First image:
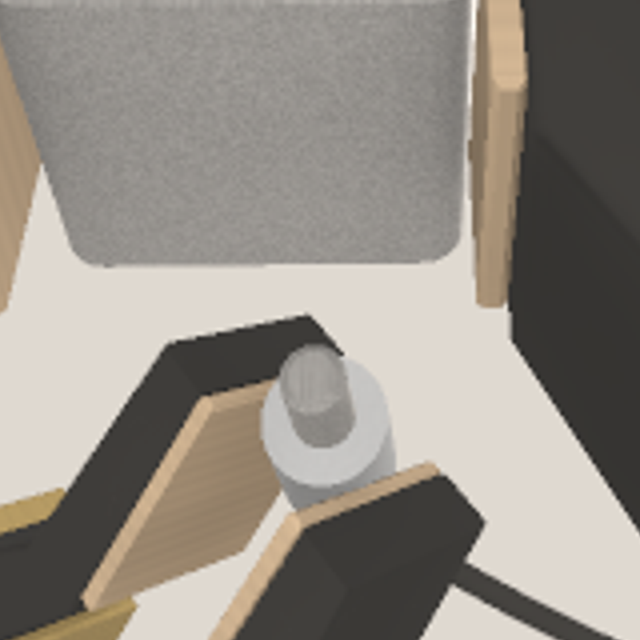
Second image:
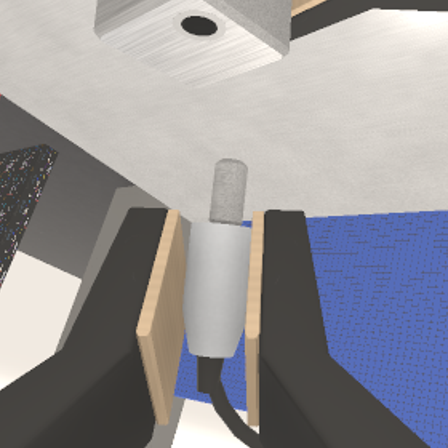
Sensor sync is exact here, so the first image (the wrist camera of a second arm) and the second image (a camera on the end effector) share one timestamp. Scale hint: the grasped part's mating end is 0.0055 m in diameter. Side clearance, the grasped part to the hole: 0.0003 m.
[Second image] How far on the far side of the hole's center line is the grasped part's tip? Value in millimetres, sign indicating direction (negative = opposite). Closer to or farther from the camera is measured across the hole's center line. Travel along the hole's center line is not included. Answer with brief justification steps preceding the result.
The second image: tip at (232, 161), hole at (199, 26)
The first image: tip at (311, 375), hole at (209, 183)
Let g be the gap along the axis, d the offset away from the second image's camera, and s the offset to the right in the second image
s ≈ 7.1 mm
In the second image it looks 20.1 mm out along the axis: 0.86 g + 0.51 d - 0.02 s = 20.1
In the first image it looks 5.1 mm across the axis (right is positive): 0.84 d + 0.54 s = 5.1
Solving: g = 22.6 mm, d = 1.5 mm
So: +1.5
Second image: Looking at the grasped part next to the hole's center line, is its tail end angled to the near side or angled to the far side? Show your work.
If it were straight, the grasped part would be seen about 72° from end-on
It's seen about 78° from end-on
Its tail end leans 78 - 72 = 6° to the far side, so its tip points to the near side
So: far side
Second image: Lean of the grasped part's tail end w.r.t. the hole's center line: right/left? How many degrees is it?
left, 2°
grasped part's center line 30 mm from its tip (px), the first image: (342, 479)
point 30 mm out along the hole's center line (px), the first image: (245, 373)
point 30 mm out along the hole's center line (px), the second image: (185, 199)
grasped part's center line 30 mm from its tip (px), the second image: (212, 343)
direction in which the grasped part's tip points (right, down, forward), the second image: [0.10, -0.99, 0.07]
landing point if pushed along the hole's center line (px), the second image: (240, 36)
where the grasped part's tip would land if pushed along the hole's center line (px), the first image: (296, 229)
